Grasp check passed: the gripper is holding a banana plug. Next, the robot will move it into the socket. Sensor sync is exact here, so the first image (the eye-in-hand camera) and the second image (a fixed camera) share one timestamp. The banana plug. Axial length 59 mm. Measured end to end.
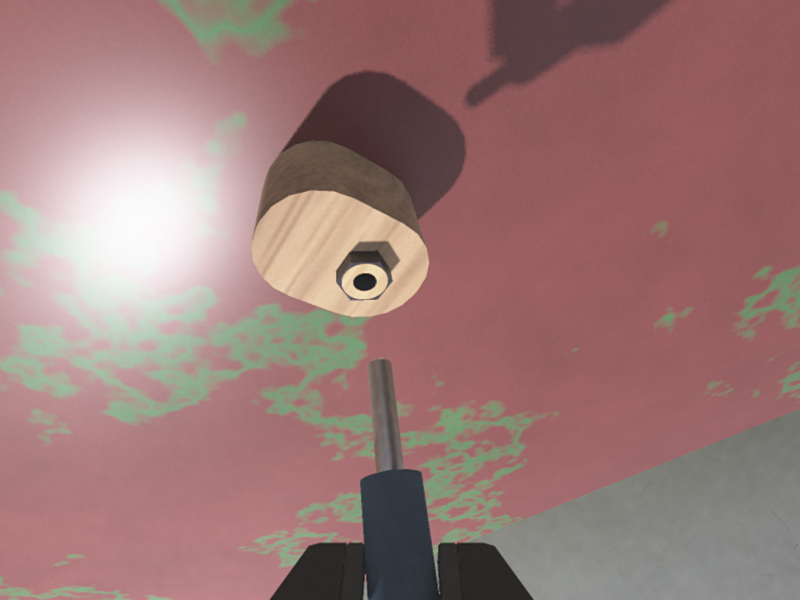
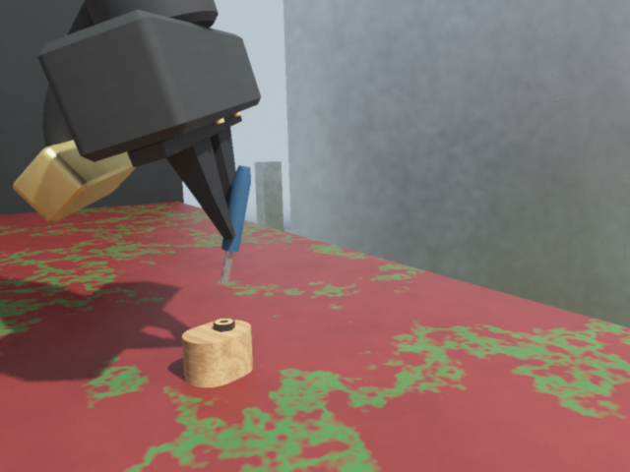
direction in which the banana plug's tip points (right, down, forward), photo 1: [-0.12, -0.80, 0.59]
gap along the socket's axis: 19.3 mm
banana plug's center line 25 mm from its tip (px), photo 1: [396, 534]
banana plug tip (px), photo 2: [224, 283]
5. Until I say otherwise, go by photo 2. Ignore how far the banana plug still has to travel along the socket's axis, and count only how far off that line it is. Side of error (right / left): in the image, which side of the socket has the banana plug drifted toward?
Right
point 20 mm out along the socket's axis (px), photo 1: [374, 361]
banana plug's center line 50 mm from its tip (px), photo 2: [241, 185]
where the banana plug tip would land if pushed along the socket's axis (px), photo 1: [368, 285]
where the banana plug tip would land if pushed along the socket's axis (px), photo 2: [226, 321]
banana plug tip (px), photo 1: [379, 361]
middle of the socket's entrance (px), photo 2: [223, 321]
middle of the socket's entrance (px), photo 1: [364, 282]
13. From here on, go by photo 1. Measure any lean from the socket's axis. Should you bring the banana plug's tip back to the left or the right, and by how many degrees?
The left, 2°
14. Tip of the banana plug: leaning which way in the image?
Right
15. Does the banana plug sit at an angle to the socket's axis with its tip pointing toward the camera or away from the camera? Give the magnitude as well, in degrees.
toward, 13°
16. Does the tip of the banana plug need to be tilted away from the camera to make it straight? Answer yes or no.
yes
